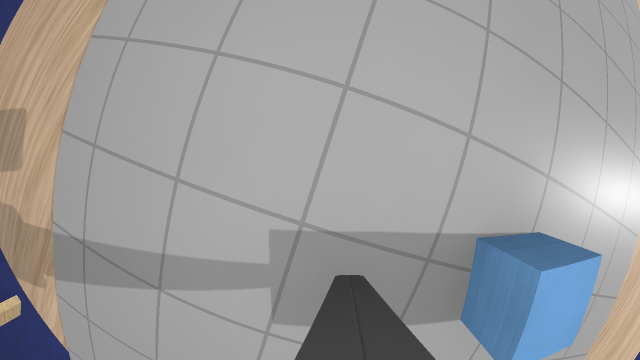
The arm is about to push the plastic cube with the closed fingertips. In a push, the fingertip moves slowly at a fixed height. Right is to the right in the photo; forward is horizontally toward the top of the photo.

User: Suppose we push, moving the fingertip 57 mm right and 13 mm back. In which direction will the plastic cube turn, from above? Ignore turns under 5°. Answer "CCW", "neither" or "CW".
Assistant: CCW

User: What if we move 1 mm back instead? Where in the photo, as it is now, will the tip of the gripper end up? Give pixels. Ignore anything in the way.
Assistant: (348, 284)

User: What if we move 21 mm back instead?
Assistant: (345, 333)
